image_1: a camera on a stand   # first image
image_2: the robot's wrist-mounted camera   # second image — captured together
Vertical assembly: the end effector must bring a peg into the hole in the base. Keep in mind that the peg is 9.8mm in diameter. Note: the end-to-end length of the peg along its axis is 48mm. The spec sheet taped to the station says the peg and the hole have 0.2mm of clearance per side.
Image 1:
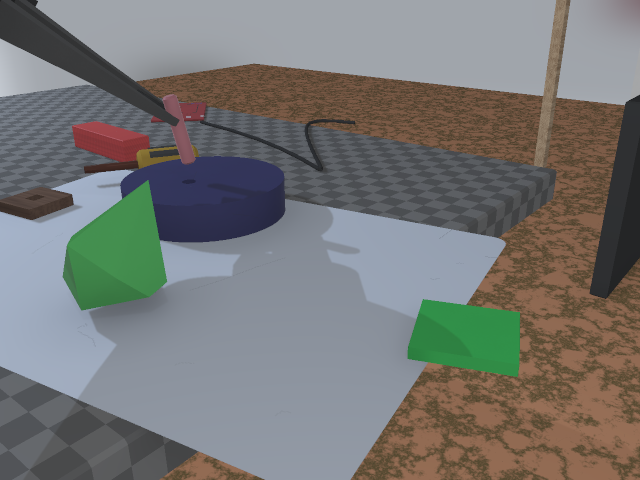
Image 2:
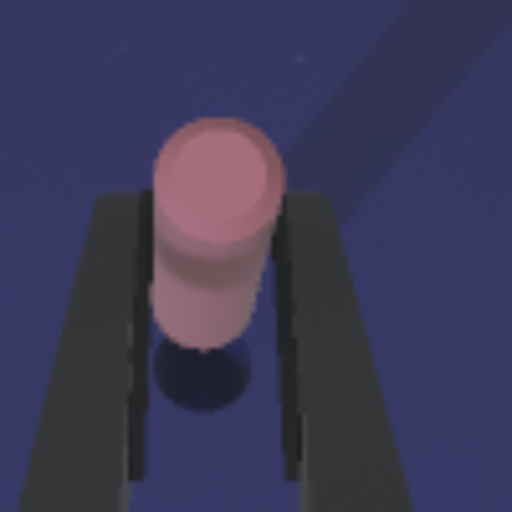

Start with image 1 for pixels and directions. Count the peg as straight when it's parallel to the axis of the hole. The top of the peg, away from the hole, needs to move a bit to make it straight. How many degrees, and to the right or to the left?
11° to the right
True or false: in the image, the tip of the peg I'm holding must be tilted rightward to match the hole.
False
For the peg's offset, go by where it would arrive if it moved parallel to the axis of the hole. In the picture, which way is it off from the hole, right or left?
right
